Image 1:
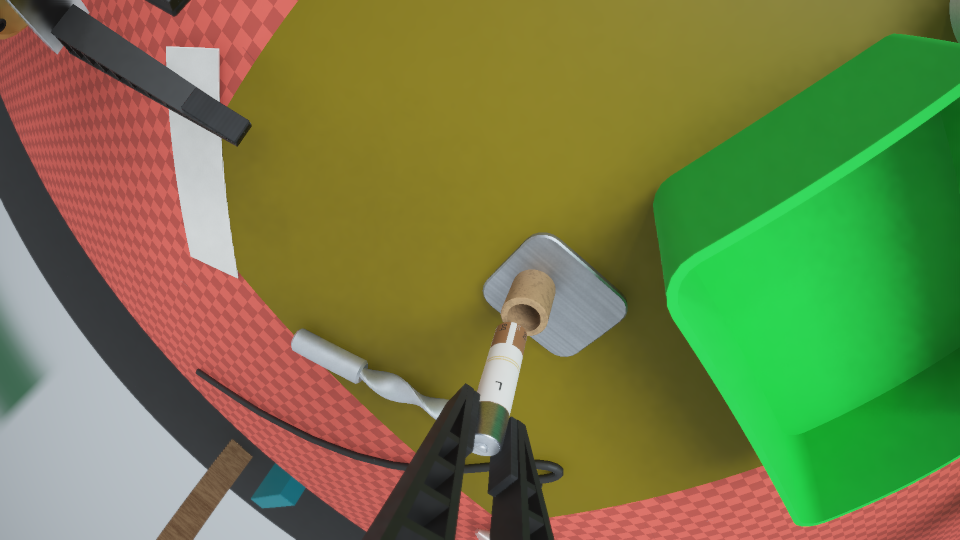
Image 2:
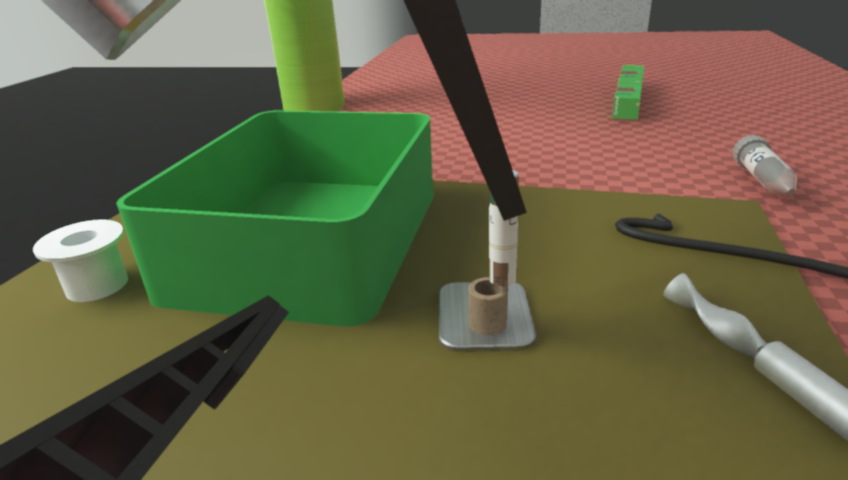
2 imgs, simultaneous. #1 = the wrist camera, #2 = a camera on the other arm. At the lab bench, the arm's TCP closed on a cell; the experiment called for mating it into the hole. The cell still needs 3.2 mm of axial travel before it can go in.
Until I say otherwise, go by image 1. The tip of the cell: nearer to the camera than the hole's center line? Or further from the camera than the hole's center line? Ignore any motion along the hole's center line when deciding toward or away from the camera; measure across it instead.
further
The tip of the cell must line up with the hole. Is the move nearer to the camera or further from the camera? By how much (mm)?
5.2 mm nearer
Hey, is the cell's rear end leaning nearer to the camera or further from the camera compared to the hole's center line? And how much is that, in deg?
2 degrees further
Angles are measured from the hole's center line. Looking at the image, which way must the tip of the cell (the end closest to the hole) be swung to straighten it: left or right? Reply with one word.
right
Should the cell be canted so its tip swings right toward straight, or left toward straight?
Right
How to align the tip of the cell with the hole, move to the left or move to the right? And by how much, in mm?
2.2 mm right
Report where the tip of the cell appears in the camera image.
(511, 333)
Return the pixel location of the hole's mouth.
(523, 318)
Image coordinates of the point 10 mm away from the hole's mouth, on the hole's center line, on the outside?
(517, 337)
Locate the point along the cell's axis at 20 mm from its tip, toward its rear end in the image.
(499, 378)
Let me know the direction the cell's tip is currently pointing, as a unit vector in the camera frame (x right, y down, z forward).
[0.21, -0.55, 0.81]
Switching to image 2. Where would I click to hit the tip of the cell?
(502, 280)
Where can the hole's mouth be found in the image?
(488, 287)
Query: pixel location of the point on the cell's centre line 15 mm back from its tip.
(503, 245)
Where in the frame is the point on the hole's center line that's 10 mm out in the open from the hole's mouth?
(488, 266)
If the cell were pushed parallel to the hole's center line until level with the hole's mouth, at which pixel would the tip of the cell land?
(502, 287)
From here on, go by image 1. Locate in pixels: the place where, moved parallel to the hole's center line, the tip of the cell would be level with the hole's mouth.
(513, 327)
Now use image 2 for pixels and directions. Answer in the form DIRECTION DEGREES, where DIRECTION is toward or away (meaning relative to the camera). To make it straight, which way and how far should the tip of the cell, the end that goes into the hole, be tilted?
away 4
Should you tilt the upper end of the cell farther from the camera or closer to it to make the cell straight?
closer
